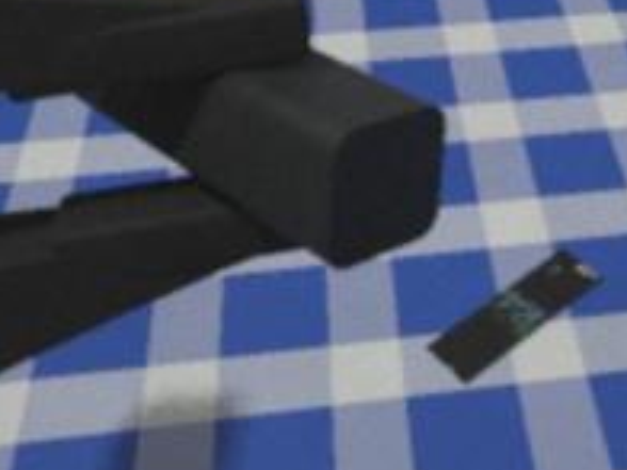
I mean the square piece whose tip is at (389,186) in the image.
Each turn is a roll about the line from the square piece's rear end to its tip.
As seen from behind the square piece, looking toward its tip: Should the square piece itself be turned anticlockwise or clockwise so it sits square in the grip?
clockwise

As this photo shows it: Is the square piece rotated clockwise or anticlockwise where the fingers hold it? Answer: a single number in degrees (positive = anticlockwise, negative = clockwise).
-15

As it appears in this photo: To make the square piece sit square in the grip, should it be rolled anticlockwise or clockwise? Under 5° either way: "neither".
anticlockwise

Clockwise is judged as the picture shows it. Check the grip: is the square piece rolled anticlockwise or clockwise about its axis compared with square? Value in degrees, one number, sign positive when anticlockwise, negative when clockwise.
-15
